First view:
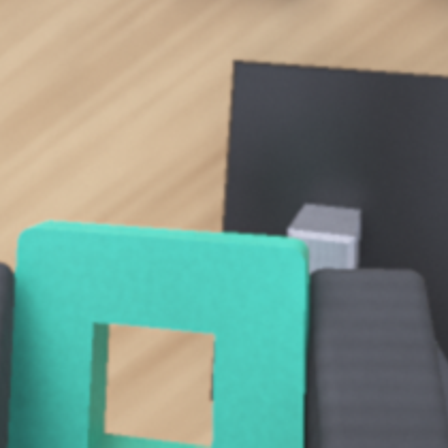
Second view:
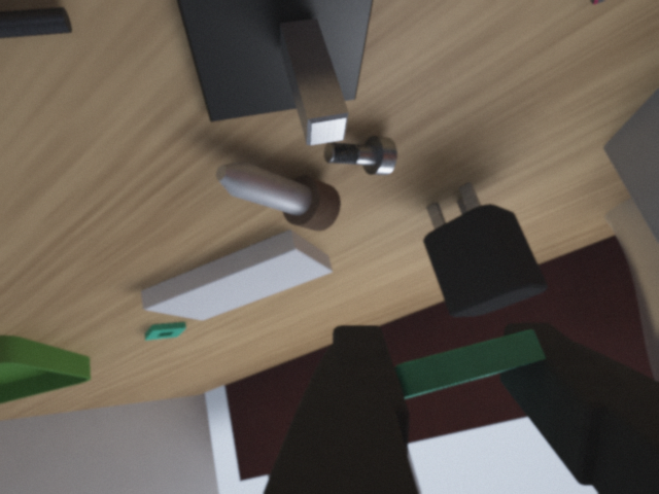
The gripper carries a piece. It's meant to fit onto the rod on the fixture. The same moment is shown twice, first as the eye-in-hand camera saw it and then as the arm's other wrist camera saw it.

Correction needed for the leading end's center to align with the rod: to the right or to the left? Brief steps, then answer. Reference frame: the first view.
Leading end at (164, 376), rod at (319, 268)
Gap along the axis ≈ 56.8 mm
Pushed straight on, it lands at (253, 260)
Its miss has a component of 65.6 px to the left
Scale that way ≈ 6.81 px/mm
Offset = 65.6 / 6.81 = 9.6 mm
Answer: right
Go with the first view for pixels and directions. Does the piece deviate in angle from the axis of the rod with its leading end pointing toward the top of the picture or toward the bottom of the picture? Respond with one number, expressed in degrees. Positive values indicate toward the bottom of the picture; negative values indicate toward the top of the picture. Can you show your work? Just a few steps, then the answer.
Leading end at (164, 376)
10 mm back along its center line: (135, 414)
If it were straight, that would be at (135, 414)
The difference has a component of 0.0 px toward the bottom of the picture
At about 13.7 px/mm, that's 0.0 / 13.7 = 0.0 mm
Its tail end leans asin(0.0 / 10) = 0° that way
Answer: 0
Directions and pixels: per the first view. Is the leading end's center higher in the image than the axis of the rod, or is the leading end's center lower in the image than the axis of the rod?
higher
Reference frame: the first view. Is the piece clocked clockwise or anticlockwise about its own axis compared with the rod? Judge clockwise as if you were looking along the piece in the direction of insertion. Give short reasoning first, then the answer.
Across its leading end, its midline runs from (31, 361) to (308, 392)
Matched to the rod, that would run from (31, 354) to (308, 399)
So it's rolled about 2° anticlockwise
Answer: anticlockwise
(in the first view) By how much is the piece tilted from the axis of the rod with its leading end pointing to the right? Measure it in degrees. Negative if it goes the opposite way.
0
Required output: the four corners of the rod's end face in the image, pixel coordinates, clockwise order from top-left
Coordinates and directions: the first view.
(293, 236), (348, 243), (345, 300), (289, 293)
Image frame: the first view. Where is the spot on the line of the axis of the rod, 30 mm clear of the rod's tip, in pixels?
(300, 317)
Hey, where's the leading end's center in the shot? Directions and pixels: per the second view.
(447, 356)
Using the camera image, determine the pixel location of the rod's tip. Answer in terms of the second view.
(327, 132)
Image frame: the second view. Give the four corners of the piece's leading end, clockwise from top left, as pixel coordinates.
(377, 379), (396, 364), (535, 327), (484, 351)
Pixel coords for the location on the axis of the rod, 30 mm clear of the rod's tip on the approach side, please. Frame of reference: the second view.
(362, 244)
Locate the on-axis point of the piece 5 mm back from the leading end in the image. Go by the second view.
(456, 382)
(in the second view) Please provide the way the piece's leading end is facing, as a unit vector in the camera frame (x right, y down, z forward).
[-0.25, -0.90, 0.36]
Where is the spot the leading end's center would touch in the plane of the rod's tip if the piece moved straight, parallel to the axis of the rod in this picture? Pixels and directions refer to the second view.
(366, 125)
